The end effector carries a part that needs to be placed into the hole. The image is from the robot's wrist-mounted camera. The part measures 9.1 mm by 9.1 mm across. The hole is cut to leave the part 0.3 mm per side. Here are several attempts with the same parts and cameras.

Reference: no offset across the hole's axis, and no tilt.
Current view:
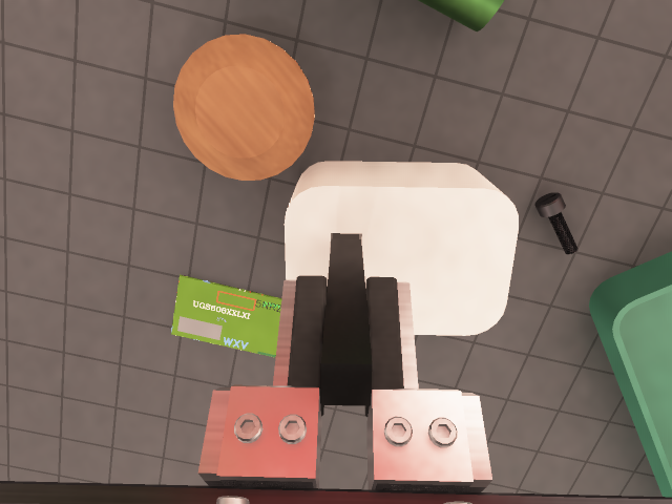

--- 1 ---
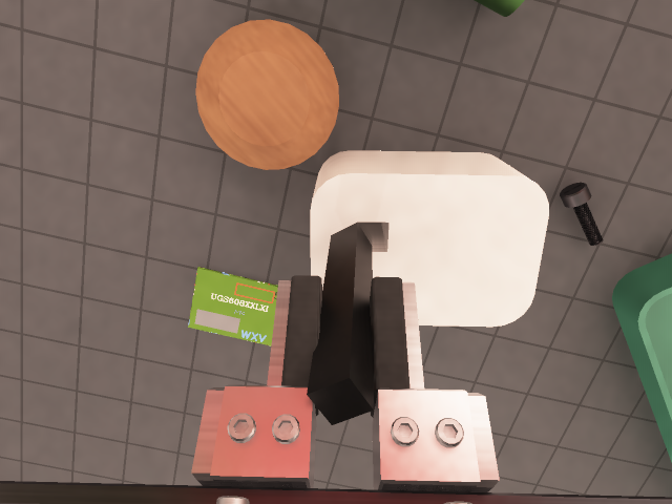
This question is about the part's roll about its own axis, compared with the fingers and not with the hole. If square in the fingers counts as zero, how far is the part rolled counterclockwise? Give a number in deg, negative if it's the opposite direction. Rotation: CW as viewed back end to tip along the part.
31
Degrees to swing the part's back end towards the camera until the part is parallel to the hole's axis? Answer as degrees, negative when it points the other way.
7
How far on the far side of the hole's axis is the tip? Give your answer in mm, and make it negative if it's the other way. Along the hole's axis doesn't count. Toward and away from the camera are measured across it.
-0.7
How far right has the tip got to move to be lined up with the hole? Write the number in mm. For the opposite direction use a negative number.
6.4
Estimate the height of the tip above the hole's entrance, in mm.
3.4 mm

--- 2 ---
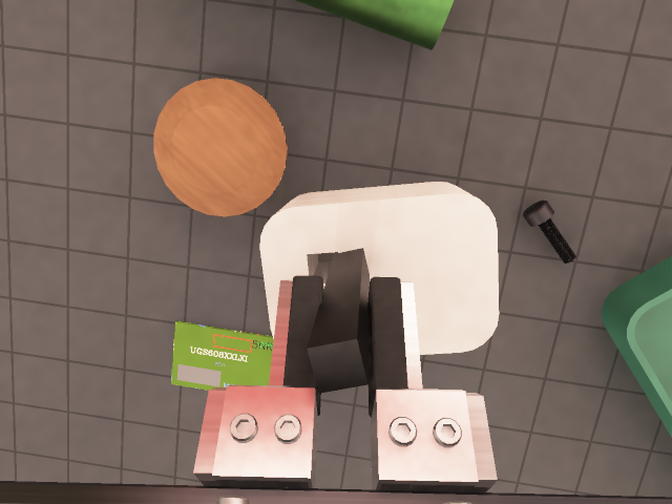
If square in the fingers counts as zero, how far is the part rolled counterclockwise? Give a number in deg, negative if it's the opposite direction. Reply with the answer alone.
14
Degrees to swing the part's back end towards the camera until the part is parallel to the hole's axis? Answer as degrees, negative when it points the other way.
1
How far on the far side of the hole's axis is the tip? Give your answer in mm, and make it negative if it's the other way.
-3.2
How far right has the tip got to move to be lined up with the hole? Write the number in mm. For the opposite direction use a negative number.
-8.2
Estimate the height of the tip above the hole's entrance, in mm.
0.3 mm

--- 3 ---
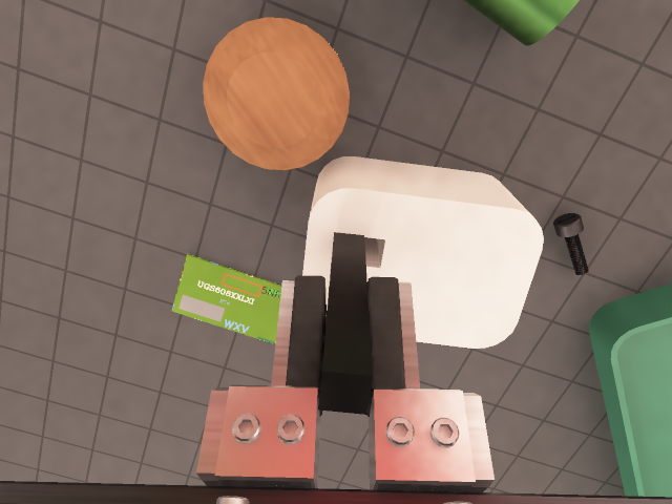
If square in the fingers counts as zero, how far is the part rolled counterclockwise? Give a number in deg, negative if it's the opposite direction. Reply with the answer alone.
-5
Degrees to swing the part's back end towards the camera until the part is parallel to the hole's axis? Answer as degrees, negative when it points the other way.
0
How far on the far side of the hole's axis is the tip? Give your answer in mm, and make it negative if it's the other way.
-2.7
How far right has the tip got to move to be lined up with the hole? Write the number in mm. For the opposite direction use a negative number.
6.0
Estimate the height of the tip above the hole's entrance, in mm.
2.0 mm

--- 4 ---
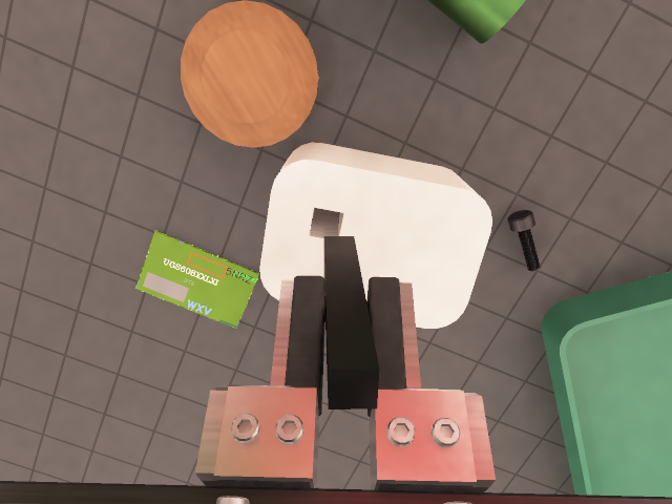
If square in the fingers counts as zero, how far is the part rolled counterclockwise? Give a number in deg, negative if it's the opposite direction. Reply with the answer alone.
0
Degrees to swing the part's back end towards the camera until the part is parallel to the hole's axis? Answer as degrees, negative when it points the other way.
3
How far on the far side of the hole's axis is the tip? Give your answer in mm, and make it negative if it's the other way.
4.2
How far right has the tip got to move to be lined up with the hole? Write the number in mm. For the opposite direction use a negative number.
-4.4
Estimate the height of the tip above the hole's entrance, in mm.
11.4 mm
